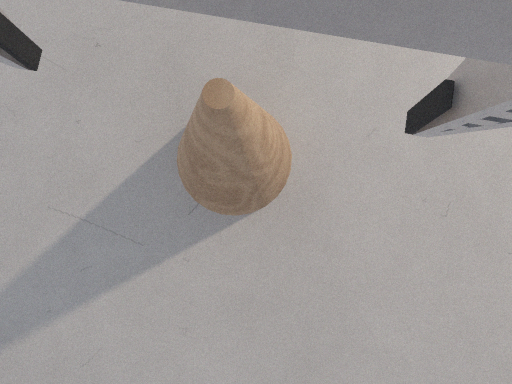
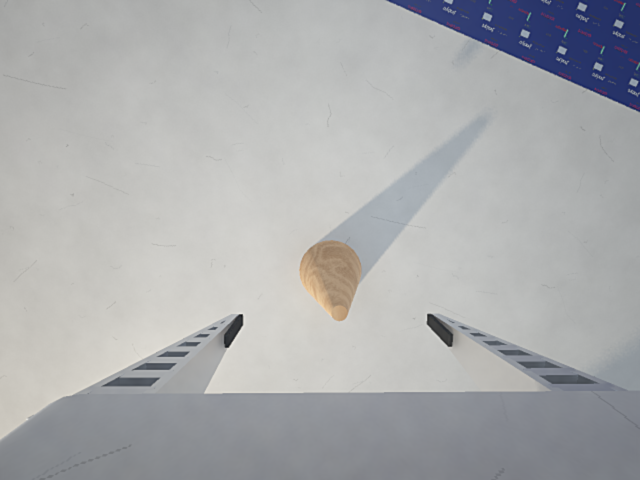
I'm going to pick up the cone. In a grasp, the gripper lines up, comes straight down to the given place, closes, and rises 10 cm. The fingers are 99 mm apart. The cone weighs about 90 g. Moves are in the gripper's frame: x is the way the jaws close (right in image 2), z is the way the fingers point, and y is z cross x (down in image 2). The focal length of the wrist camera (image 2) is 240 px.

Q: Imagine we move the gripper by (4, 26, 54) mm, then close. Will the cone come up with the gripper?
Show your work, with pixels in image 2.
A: Open fingertips: (271, 319) and (398, 319)
Their height above the table: 76 mm
Way in: clear.
Between the pads: nothing. They close 2 mm to the side of it.
Answer: No
